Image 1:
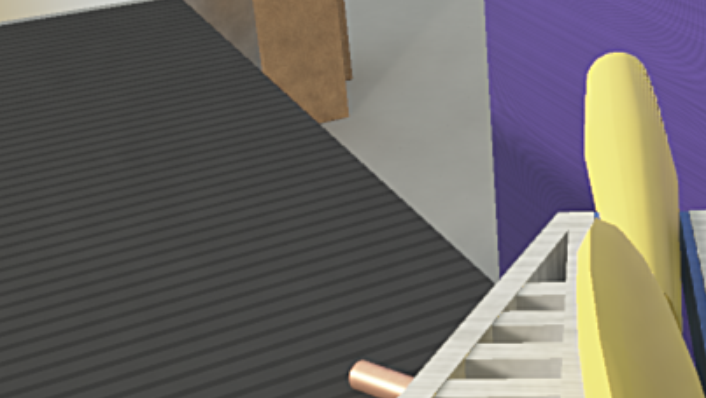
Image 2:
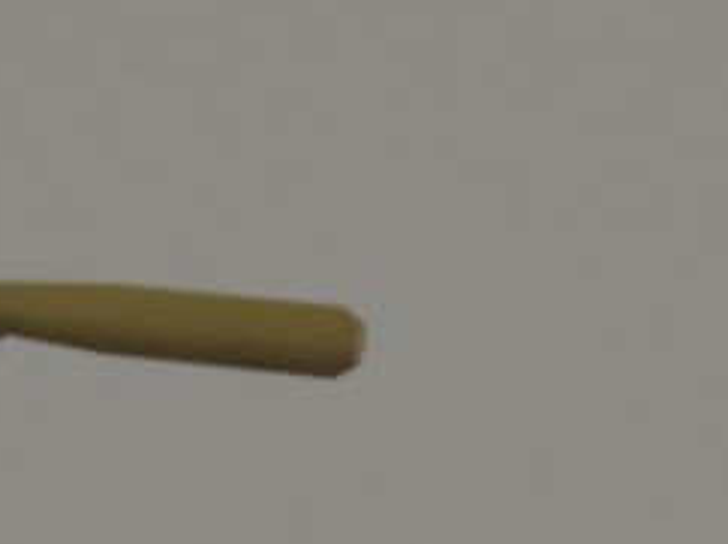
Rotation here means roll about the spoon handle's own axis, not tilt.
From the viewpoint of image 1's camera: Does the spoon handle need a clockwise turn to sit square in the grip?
Yes
